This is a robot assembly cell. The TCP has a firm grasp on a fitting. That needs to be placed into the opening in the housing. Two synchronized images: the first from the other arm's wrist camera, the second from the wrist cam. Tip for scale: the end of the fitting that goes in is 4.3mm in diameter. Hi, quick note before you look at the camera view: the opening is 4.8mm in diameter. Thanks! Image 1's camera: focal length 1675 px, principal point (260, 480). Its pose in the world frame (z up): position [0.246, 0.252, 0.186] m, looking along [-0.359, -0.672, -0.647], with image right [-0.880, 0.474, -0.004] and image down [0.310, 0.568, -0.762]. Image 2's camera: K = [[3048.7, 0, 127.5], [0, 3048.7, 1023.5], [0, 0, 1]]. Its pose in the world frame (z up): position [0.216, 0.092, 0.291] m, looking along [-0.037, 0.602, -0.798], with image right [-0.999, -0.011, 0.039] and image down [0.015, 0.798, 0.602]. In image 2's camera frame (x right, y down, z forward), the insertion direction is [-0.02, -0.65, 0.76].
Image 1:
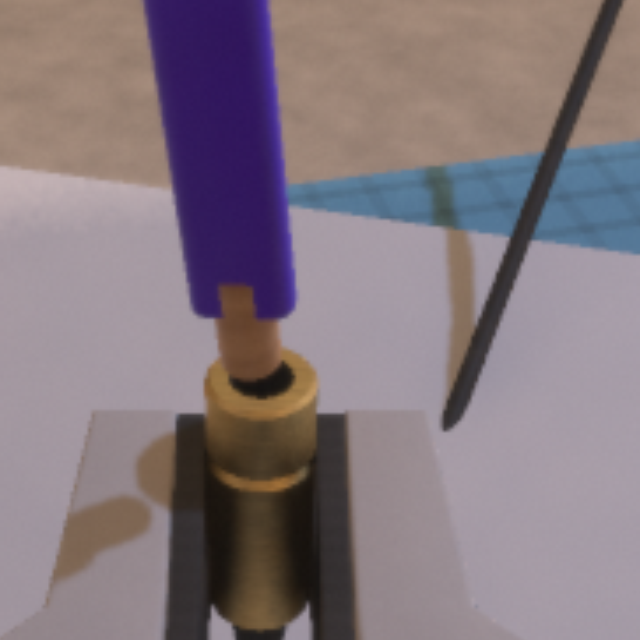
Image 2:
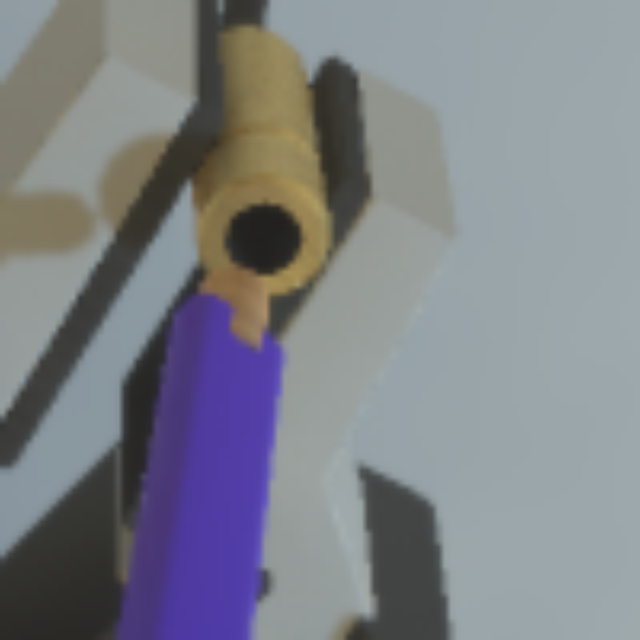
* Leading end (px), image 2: (234, 297)
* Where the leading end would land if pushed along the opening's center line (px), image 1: (251, 400)
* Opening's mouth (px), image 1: (261, 376)
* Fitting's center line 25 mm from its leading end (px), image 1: (212, 48)
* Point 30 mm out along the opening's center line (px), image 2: (293, 489)
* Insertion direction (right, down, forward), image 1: [-0.01, 0.72, 0.69]
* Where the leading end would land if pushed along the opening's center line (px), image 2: (231, 269)
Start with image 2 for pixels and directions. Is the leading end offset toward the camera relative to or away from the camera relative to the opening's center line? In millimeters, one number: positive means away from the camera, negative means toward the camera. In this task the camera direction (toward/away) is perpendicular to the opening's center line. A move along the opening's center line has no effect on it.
+2
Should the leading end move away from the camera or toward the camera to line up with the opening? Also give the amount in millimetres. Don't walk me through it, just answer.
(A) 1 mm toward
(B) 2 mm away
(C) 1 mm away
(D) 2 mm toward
D
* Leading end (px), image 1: (251, 359)
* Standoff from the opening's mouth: 4 mm
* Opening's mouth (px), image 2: (263, 239)
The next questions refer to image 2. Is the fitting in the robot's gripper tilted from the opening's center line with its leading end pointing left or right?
Right
